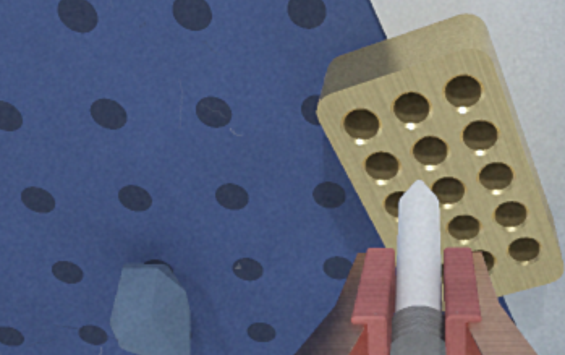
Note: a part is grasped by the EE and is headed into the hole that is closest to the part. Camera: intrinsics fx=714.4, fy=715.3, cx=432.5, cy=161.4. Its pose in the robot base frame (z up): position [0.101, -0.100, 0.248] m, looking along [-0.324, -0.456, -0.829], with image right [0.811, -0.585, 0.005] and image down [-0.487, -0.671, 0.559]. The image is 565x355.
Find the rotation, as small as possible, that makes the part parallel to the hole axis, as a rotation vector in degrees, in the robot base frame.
[0, 0, 0]
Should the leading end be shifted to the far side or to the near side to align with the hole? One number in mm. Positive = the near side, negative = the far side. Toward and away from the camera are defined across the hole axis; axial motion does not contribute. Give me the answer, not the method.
-1
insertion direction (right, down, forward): [0.00, -0.56, 0.83]
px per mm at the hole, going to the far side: 2.5
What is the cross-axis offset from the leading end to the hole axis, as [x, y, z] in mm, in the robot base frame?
[-2.8, 1.4, 0.0]
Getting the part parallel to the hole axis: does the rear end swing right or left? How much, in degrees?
1° left
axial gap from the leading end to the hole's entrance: 45 mm
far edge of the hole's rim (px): (411, 125)
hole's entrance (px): (411, 110)
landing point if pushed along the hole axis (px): (420, 108)
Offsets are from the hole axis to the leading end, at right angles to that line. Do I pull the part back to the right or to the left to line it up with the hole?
left
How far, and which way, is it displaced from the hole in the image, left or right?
3 mm right
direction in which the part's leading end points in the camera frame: [-0.01, -0.56, 0.83]
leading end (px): (419, 184)
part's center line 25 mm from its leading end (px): (418, 238)
